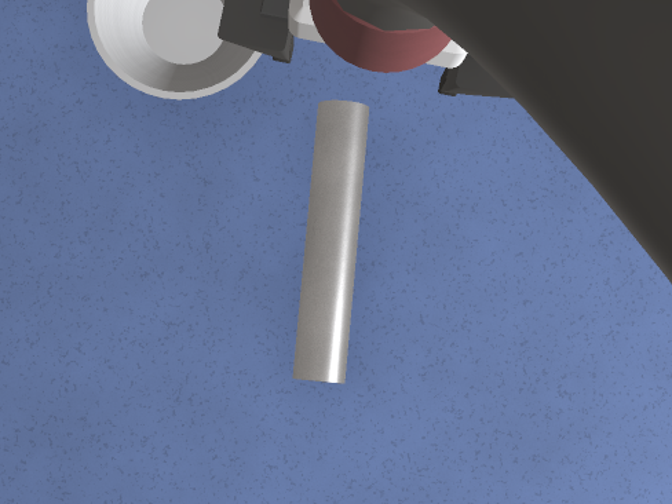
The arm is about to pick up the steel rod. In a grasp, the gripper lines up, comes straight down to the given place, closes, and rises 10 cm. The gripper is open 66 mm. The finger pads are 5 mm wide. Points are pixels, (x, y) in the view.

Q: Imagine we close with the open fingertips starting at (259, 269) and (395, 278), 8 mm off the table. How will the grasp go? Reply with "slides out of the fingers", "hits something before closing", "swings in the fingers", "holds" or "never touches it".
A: holds
